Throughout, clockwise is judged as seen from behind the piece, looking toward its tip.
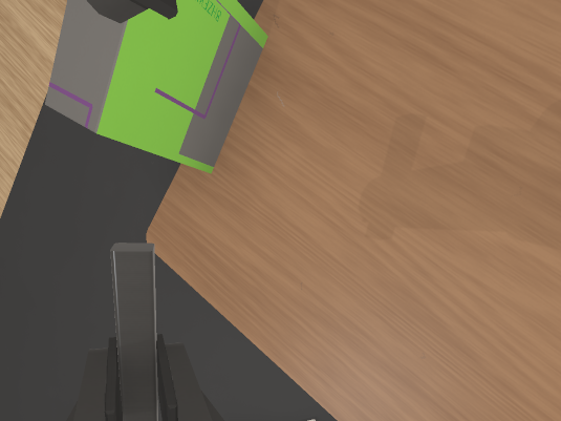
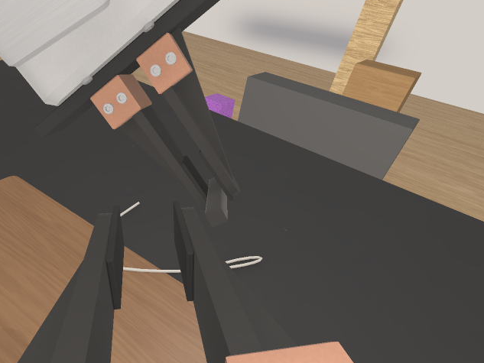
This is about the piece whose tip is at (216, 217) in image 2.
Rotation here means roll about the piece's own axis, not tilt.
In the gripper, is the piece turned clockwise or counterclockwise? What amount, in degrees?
Counterclockwise, 6.9°

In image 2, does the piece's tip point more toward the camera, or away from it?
Toward
